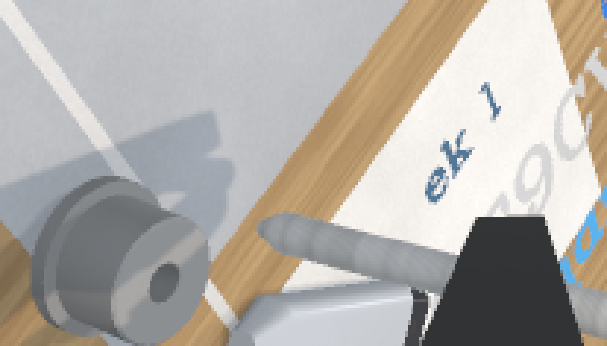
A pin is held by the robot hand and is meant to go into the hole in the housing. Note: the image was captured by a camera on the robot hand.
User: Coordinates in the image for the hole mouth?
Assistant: (165, 283)

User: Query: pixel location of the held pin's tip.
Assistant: (261, 226)

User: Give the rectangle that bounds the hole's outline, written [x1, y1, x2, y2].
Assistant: [149, 263, 180, 303]

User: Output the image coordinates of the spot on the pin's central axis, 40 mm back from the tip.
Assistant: (567, 306)

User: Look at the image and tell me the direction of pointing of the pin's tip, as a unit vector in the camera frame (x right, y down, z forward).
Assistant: [-0.92, -0.23, 0.32]

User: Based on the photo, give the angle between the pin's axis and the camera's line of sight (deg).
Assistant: 59°

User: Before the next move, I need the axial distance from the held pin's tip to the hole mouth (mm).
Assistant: 19 mm

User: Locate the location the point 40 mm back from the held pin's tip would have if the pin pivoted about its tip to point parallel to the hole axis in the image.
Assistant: (546, 337)

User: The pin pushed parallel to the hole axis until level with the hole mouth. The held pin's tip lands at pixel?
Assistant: (143, 181)

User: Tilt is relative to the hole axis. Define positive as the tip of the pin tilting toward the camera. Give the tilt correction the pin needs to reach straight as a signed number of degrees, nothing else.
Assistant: -4

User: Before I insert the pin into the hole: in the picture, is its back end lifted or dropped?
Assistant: Lifted

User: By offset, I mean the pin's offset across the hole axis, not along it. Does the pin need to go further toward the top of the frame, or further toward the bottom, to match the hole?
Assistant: Further toward the bottom

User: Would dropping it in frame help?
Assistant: Yes

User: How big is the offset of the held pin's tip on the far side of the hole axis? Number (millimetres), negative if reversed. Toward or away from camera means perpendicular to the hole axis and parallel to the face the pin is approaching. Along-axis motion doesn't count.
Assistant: -12

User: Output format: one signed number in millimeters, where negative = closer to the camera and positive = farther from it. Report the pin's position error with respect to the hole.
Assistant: -12
